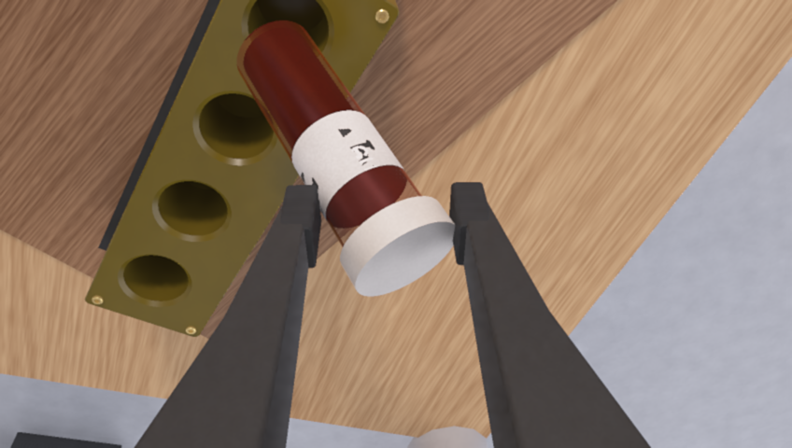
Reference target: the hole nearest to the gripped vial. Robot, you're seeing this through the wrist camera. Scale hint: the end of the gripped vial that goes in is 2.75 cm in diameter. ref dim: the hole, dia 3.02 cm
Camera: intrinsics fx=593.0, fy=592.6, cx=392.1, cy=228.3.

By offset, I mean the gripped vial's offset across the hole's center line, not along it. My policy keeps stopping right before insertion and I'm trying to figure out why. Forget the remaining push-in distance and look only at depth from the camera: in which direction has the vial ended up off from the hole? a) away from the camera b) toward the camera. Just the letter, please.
a
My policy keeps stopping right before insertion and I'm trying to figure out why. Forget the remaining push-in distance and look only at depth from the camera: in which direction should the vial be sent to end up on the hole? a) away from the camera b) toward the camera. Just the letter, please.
b
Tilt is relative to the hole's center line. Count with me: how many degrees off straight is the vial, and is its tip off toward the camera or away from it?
15 degrees, toward the camera.
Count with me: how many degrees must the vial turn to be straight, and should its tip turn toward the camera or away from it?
15 degrees, away from the camera.
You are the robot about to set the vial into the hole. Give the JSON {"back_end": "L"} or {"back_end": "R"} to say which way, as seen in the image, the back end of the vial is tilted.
{"back_end": "R"}
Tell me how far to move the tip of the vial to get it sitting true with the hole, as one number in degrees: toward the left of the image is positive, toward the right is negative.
-29°
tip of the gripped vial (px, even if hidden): x=273, y=53
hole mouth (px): x=288, y=31
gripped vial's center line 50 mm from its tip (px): x=338, y=153
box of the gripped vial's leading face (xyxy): [239, 22, 305, 81]
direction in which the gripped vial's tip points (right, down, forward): [-0.49, -0.75, 0.44]
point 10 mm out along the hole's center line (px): x=287, y=40
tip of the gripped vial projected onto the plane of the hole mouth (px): x=276, y=34
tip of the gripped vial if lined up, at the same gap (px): x=286, y=50
